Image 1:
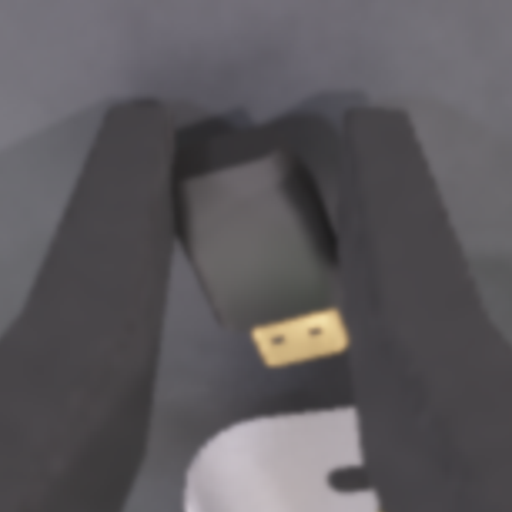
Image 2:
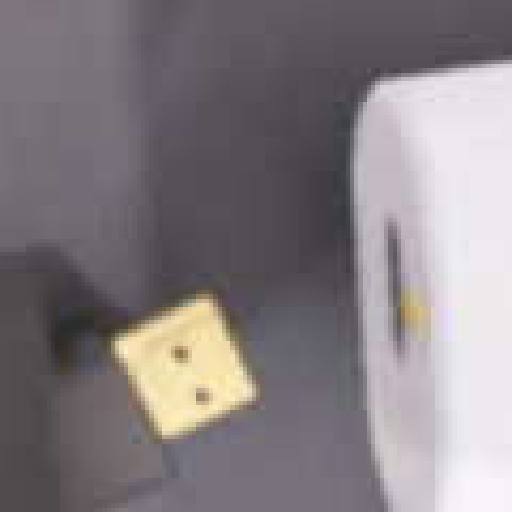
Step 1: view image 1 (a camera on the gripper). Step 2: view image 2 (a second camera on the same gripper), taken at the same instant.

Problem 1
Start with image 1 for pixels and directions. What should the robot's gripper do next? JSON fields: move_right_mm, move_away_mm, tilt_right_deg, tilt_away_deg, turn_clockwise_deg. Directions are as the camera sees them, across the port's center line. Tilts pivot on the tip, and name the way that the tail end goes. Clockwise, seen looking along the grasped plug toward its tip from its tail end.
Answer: {"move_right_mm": 7.1, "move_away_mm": -6.8, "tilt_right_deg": 18, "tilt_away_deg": 7, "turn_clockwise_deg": -10}

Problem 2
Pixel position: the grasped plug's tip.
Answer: (306, 350)

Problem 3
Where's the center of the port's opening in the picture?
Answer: (373, 476)

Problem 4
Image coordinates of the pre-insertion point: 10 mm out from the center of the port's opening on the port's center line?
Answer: (381, 395)

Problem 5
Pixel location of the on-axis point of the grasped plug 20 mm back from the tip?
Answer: (239, 191)

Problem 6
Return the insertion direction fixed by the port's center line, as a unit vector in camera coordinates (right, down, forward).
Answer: [-0.01, 0.88, 0.47]

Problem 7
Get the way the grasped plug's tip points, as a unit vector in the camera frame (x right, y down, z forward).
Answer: [0.31, 0.80, 0.51]

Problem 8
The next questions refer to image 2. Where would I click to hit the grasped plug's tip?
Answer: (233, 344)

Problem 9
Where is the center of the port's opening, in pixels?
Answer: (395, 290)

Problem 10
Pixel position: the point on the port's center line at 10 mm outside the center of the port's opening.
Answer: (223, 313)

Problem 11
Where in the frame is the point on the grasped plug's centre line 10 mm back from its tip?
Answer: (96, 410)

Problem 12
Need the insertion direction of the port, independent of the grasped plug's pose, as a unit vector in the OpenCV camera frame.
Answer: [0.99, -0.13, -0.08]

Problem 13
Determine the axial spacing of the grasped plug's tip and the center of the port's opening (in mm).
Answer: 8.6 mm

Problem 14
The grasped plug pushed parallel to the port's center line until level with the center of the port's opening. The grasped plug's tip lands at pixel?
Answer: (364, 327)

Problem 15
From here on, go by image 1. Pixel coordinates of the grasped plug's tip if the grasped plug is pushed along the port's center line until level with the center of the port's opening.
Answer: (303, 416)

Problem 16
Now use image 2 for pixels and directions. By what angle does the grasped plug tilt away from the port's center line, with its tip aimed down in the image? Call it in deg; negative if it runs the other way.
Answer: -19

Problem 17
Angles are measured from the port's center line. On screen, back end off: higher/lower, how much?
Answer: Lower, 19°

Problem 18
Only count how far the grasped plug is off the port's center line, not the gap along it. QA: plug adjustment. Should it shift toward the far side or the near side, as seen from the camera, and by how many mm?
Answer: Near side, 9.6 mm
